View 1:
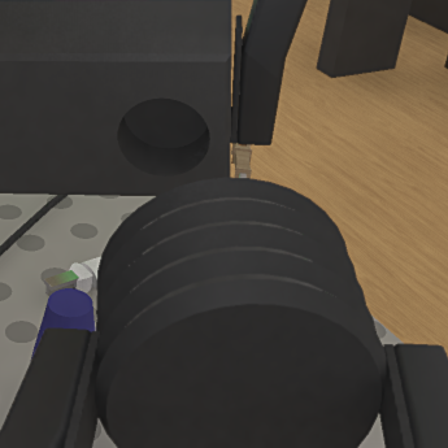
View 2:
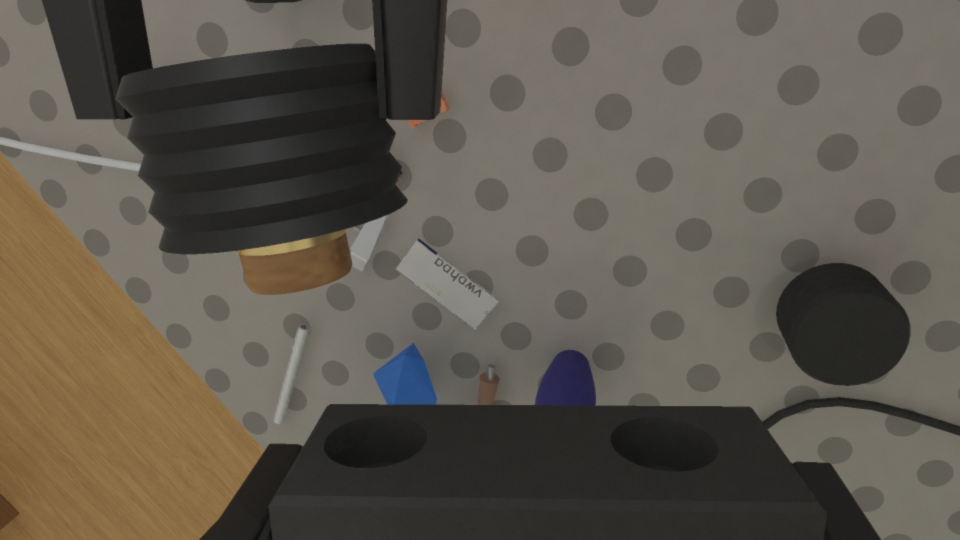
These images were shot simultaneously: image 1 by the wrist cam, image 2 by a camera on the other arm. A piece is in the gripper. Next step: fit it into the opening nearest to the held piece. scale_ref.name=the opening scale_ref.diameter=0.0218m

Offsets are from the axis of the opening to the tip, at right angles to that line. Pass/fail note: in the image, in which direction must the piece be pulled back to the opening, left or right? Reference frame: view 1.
Left

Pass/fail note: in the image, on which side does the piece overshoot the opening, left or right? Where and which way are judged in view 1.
Right

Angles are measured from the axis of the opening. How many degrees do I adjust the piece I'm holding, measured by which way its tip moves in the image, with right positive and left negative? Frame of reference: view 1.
7°

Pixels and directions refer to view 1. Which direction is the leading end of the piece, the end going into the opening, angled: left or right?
left

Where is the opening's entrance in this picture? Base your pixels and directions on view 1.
(163, 138)

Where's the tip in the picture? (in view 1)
(216, 241)

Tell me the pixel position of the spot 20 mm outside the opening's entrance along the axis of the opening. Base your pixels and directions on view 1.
(157, 188)

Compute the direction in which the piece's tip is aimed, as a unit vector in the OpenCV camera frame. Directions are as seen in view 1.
[-0.04, -0.50, 0.87]

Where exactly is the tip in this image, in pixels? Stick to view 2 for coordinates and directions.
(301, 278)

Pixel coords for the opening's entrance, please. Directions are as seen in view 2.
(375, 440)

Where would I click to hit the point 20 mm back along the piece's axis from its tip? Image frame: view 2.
(279, 180)

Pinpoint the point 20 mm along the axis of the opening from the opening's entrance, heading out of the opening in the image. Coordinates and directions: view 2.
(369, 353)

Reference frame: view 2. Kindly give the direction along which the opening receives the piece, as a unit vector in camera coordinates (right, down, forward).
[0.02, 0.96, 0.28]

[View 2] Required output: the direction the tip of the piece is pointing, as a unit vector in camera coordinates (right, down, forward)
[0.14, 0.95, 0.28]

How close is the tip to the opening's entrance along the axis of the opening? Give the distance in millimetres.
35.8 mm

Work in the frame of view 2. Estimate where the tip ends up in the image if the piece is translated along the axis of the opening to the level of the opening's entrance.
(317, 436)

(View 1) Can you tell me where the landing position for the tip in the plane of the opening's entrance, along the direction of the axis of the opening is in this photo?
(219, 142)

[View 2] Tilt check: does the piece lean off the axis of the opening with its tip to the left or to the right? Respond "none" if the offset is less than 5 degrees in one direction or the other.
Right

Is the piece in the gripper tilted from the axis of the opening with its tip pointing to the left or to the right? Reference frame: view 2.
Right
